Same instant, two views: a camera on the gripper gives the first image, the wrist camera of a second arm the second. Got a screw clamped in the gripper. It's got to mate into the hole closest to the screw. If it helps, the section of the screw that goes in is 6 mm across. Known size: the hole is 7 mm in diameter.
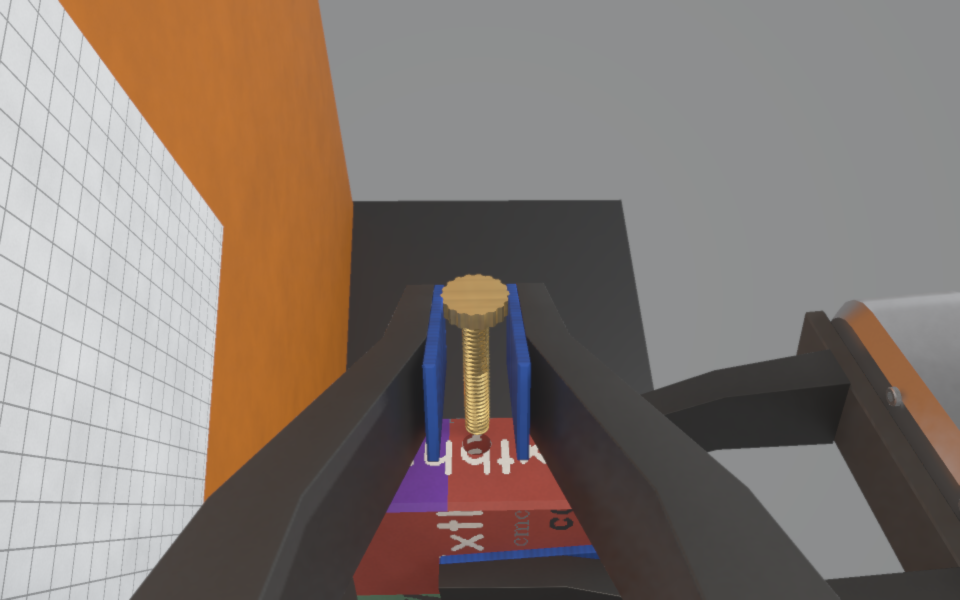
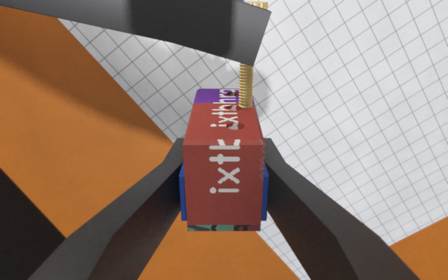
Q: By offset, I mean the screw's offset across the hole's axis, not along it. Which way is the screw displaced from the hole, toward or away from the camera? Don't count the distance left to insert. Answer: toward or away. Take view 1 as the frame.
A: away
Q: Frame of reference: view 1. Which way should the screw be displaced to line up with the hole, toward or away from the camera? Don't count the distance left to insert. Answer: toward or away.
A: toward
